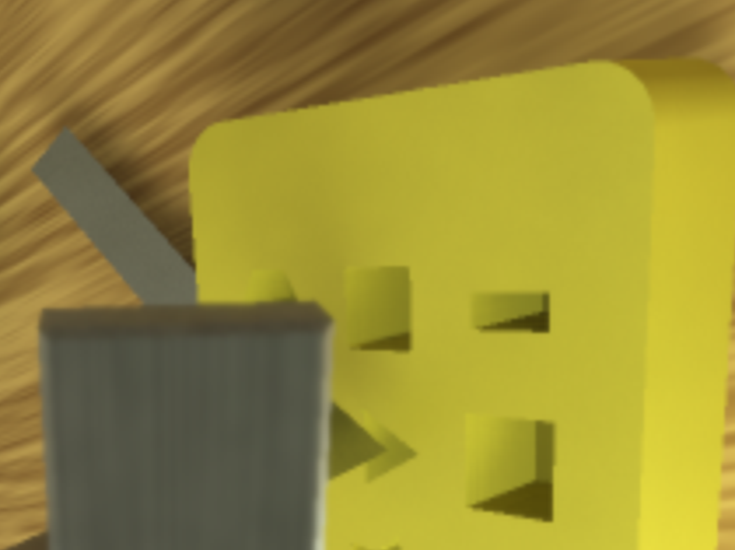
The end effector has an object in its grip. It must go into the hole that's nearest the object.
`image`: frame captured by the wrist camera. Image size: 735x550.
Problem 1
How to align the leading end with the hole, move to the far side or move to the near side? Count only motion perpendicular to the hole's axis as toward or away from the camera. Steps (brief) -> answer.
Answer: Leading end at (353, 440), hole at (381, 449)
Gap along the axis ≈ 7.7 mm
Pushed straight in, it lands at (382, 431)
Its miss has a component of 6.3 px to the near side
Scale that way ≈ 4.43 px/mm
Offset = 6.3 / 4.43 = 1.4 mm
Final answer: Far side
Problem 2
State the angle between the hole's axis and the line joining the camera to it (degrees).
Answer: 42
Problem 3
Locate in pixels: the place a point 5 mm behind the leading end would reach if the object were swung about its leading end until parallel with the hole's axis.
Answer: (333, 446)
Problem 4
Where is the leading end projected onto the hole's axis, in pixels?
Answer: (352, 459)
